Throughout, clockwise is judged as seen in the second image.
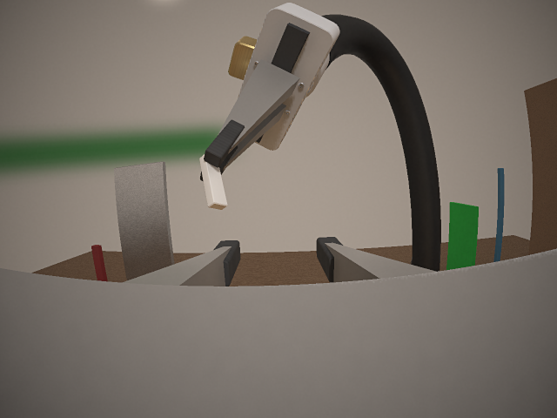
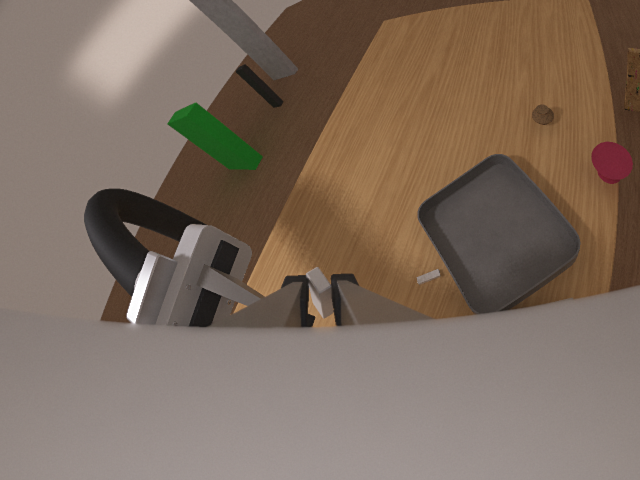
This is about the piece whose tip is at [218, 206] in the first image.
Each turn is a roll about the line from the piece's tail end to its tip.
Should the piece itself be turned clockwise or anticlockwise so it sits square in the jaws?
Clockwise
